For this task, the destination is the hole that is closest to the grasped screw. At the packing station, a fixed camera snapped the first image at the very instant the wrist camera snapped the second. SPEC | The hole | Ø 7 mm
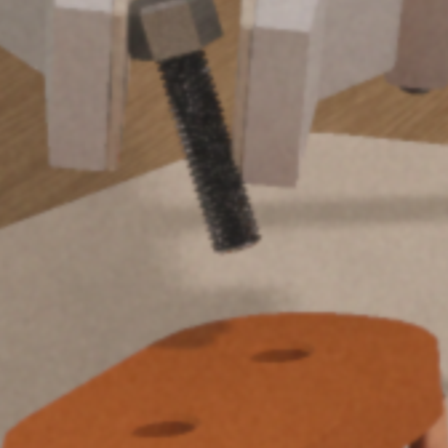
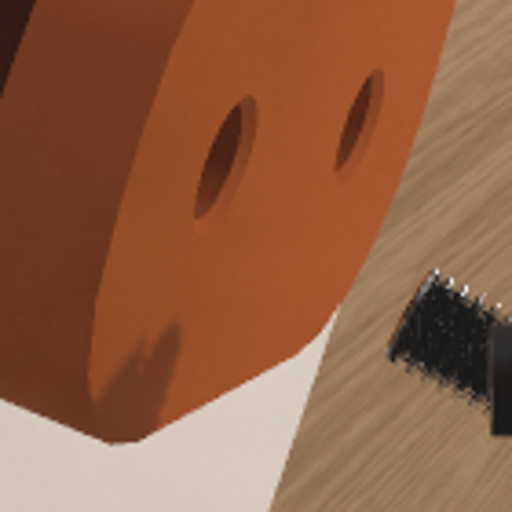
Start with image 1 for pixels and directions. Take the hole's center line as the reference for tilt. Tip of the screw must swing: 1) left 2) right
1
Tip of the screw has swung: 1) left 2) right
2
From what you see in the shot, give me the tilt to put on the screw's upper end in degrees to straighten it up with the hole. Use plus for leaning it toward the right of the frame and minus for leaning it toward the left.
11°
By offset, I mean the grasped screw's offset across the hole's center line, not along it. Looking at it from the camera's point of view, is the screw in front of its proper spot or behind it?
behind
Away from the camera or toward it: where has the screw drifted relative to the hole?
Away from it
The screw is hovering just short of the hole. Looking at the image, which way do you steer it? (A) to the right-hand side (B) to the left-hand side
A
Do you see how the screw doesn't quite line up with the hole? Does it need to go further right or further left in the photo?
It needs to go further right.
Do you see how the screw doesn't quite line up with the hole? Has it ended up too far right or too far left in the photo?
It's ended up too far left.
